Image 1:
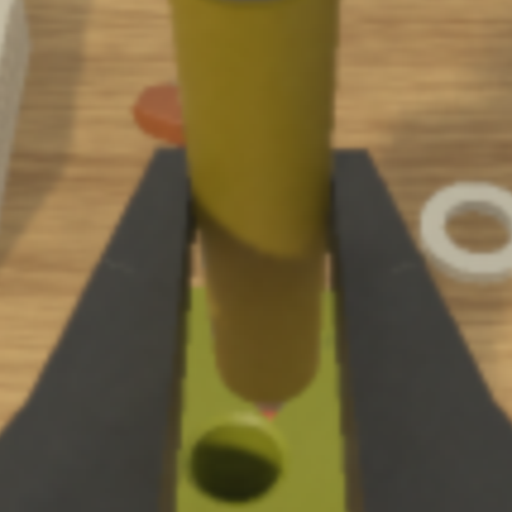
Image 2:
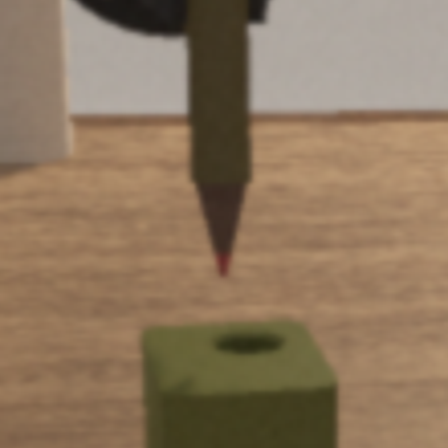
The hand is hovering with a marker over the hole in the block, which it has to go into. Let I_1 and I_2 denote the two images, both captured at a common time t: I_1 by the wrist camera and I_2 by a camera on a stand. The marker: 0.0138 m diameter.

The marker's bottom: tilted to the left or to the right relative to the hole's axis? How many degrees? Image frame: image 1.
Right, 1 degree

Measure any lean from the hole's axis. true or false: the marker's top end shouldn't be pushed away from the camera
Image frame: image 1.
false

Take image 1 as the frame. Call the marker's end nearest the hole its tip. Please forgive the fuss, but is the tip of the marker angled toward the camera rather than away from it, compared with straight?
No
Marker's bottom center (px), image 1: [269, 414]
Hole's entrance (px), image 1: [236, 458]
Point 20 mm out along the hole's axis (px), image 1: [233, 395]
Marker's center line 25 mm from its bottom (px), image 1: [267, 346]
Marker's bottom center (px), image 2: [223, 277]
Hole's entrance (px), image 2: [248, 342]
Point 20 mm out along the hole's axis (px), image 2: [246, 257]
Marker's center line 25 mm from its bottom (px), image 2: [220, 165]
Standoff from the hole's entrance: 16 mm
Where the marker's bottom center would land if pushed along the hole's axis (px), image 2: [224, 342]
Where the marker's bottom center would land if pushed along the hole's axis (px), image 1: [269, 461]
